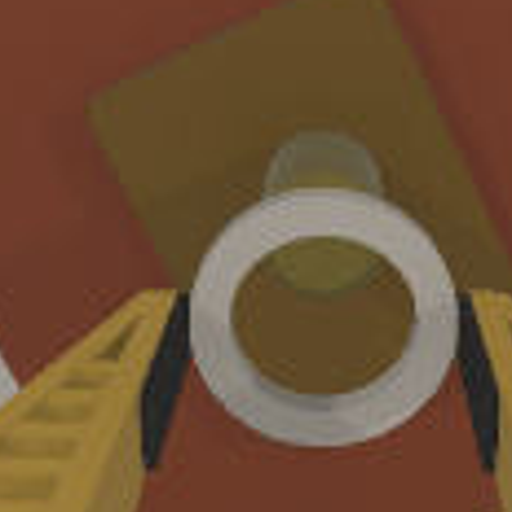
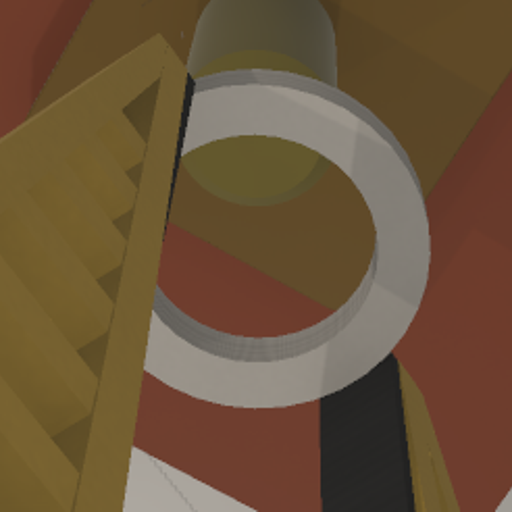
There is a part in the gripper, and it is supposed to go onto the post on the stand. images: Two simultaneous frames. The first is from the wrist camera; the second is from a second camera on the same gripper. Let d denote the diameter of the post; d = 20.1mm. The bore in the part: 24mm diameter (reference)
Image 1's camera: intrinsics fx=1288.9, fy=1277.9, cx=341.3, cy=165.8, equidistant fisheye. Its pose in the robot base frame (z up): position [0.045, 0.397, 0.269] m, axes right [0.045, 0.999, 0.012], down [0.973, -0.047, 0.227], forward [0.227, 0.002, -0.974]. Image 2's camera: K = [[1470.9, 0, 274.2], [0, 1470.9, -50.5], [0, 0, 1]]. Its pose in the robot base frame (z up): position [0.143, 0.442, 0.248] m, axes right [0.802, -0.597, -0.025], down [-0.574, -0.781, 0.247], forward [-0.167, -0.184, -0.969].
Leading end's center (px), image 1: (323, 312)
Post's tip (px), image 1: (322, 240)
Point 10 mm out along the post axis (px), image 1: (322, 260)
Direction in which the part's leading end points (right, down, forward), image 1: [-0.03, -0.23, 0.97]
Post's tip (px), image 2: (255, 135)
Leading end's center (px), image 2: (257, 229)
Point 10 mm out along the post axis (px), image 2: (252, 168)
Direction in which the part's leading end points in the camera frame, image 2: [0.03, -0.23, 0.97]
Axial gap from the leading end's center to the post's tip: 28 mm
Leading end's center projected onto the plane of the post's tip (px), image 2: (265, 127)
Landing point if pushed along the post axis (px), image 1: (323, 250)

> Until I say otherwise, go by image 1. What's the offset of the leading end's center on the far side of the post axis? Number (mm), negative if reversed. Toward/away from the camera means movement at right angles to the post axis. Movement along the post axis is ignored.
2

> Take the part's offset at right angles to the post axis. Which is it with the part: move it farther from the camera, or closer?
Move it closer to the camera, 2 mm.

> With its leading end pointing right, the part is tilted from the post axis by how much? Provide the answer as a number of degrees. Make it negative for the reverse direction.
-1
